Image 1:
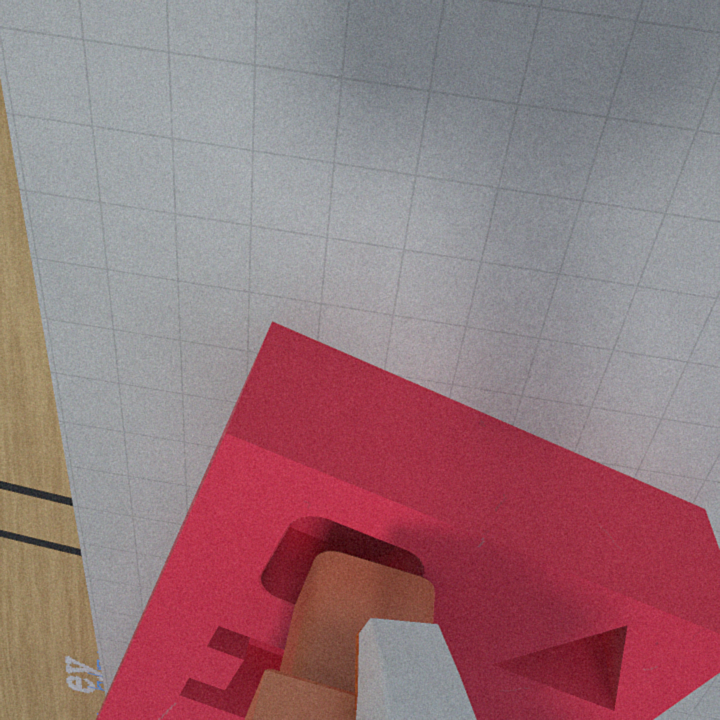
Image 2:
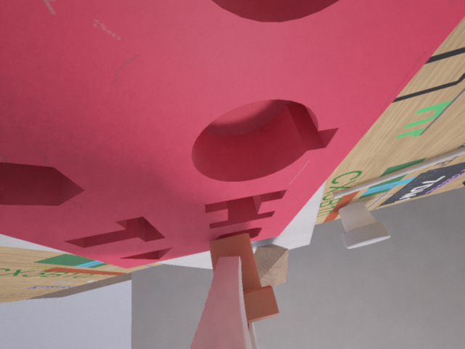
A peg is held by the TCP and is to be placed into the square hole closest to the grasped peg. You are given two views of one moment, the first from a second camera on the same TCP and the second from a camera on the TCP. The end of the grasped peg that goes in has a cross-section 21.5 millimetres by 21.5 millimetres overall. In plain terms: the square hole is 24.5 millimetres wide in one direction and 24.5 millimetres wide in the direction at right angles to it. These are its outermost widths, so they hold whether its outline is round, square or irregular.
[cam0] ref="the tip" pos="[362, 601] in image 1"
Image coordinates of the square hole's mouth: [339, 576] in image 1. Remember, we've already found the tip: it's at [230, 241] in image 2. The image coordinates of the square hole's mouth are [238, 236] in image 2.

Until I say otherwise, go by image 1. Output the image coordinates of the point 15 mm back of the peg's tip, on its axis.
[351, 679]
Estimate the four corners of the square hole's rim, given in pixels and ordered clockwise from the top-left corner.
[299, 509], [433, 562], [373, 635], [252, 590]
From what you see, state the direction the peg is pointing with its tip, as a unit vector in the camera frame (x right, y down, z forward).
[0.12, -0.57, 0.81]
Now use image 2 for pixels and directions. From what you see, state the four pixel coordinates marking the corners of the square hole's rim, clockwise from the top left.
[216, 235], [262, 226], [257, 237], [218, 245]
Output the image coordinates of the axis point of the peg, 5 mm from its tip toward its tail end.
[232, 250]
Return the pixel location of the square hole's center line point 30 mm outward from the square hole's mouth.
[252, 295]
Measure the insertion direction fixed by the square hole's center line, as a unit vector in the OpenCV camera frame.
[-0.21, -0.86, 0.46]
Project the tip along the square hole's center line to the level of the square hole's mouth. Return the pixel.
[229, 238]
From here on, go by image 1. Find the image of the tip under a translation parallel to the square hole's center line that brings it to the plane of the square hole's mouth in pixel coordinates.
[363, 592]
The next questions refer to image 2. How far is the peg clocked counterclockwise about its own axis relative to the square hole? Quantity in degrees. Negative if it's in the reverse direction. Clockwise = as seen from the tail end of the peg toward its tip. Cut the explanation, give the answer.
6.8
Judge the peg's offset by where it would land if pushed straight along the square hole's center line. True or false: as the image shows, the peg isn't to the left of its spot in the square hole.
False
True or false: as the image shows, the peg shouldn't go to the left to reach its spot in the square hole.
True
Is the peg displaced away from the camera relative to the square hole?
No
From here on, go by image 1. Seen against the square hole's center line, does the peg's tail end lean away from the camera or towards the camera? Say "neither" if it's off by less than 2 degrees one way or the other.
neither
